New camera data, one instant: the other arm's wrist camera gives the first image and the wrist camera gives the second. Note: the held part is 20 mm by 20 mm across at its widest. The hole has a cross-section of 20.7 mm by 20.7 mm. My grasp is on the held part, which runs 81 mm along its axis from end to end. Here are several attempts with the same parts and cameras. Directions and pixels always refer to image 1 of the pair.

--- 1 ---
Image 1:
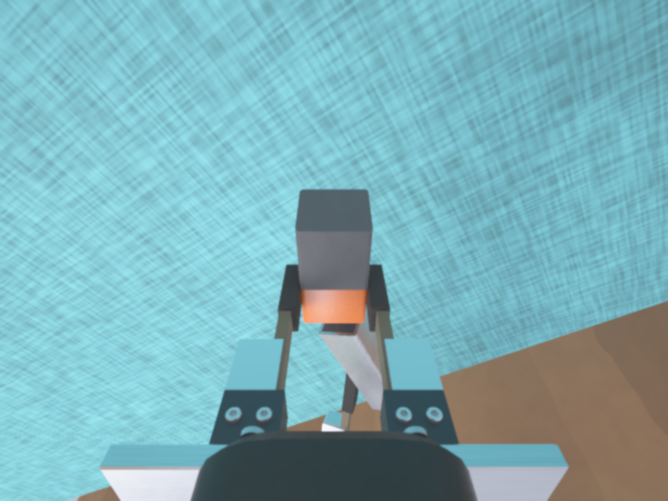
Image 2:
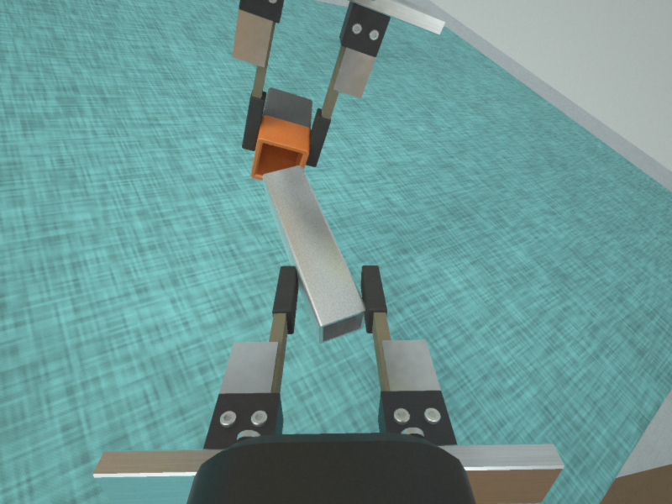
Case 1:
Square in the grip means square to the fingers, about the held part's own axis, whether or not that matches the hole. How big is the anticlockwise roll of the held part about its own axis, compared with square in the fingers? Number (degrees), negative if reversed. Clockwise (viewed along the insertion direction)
-1
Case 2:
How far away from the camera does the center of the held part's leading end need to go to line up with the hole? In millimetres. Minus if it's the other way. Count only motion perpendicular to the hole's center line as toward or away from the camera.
0
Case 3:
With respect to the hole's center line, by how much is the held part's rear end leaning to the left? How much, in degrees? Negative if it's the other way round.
-22
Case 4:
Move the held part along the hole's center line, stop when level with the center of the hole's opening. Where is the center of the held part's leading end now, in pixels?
[342, 299]

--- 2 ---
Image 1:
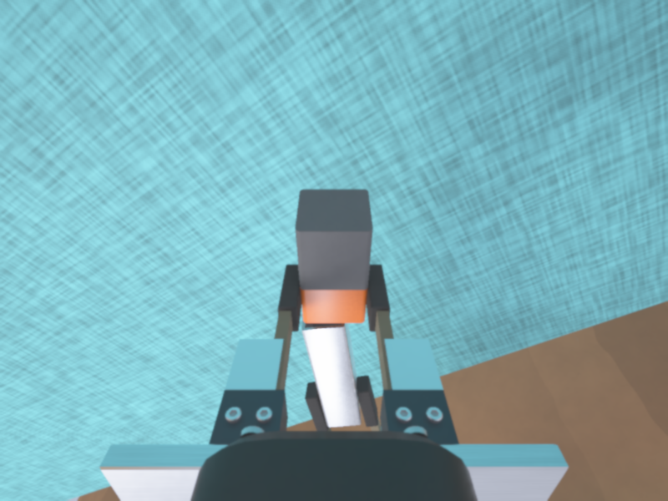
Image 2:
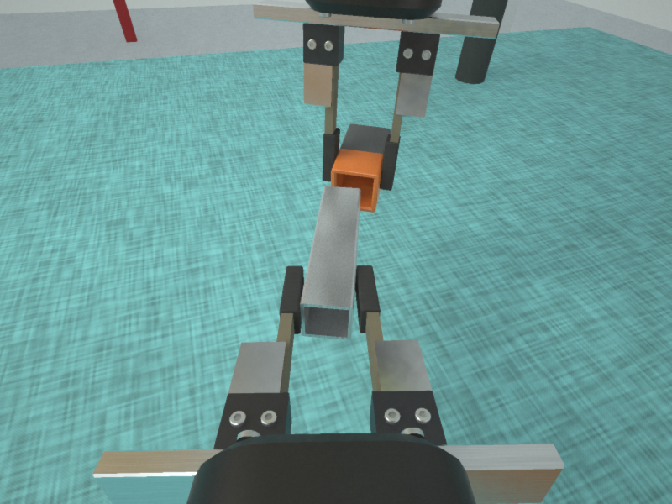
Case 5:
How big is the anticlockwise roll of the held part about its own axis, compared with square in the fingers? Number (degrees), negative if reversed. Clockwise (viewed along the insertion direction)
-1
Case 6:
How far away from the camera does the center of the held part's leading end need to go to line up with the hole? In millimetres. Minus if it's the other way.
-1
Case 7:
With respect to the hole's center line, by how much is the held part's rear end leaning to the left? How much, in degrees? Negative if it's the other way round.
-8
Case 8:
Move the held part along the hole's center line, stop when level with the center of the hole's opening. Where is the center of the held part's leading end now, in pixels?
[323, 298]

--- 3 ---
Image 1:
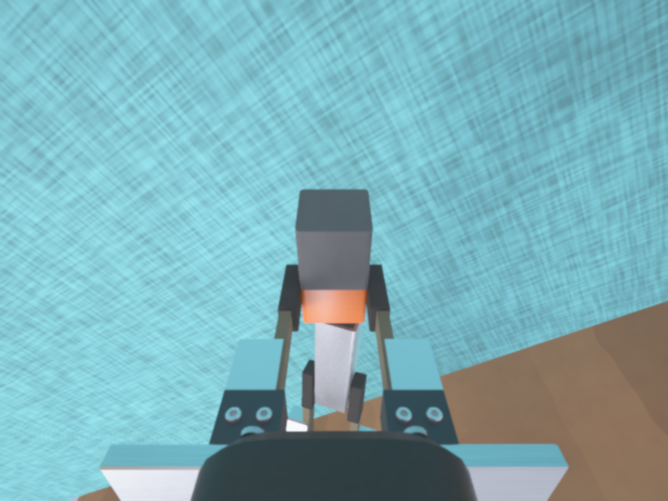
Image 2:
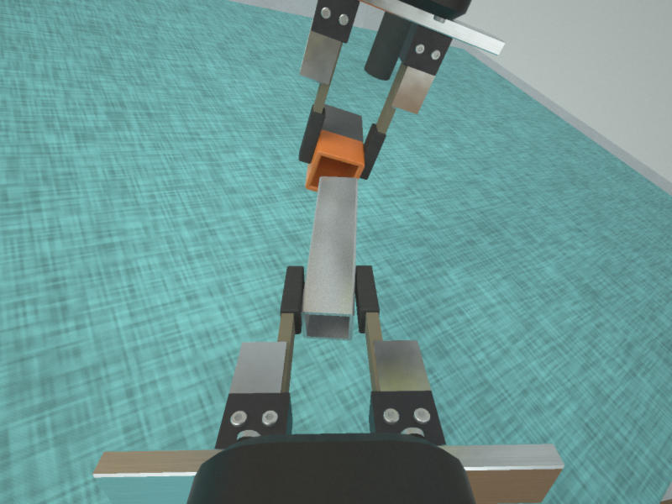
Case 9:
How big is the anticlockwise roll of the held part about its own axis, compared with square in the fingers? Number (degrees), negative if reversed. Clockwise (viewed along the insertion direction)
0
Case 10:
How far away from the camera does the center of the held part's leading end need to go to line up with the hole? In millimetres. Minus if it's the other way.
-2
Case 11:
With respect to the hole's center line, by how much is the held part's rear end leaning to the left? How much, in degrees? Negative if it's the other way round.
2
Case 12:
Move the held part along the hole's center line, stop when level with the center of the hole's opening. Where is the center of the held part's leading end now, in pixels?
[341, 296]

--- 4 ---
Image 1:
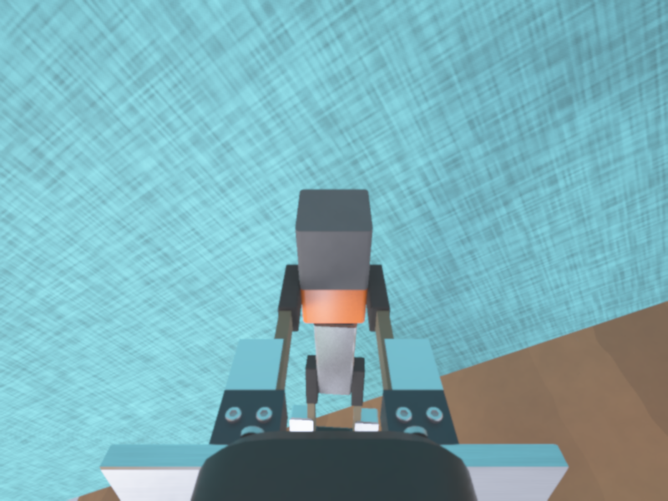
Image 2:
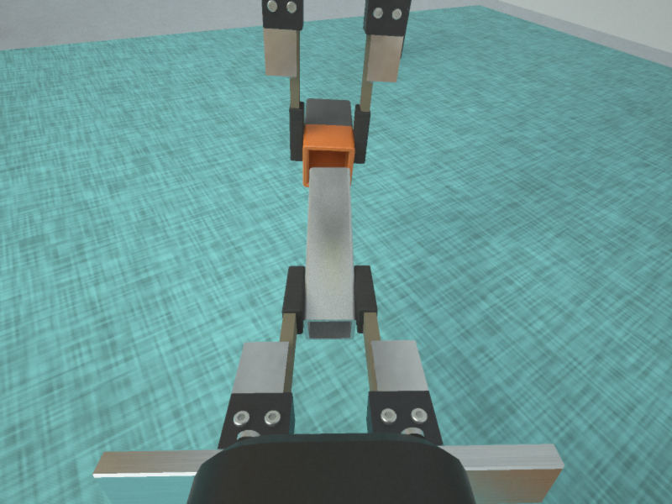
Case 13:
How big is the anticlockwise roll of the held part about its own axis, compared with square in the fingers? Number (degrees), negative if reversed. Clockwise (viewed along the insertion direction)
0
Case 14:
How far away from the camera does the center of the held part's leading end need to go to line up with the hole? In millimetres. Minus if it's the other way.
-2
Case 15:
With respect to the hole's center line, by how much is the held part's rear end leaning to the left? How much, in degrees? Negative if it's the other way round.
0
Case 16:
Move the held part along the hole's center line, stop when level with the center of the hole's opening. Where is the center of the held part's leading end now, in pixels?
[336, 296]

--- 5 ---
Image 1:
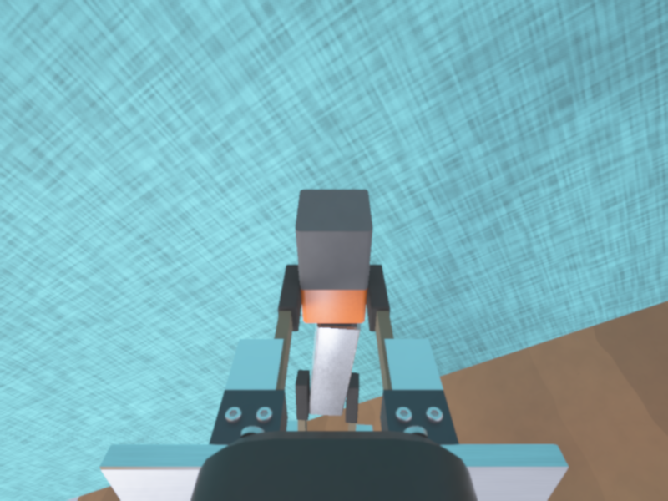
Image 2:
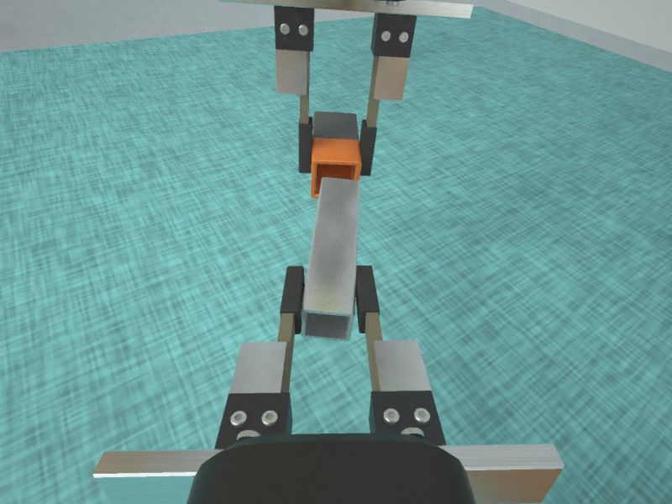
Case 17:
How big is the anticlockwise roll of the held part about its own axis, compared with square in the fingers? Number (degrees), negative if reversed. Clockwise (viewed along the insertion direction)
-4
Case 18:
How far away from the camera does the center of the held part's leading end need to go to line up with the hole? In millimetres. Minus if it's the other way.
-1
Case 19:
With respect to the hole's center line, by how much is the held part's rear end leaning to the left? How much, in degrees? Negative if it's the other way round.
5
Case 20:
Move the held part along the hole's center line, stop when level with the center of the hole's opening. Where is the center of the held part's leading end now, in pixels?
[338, 298]
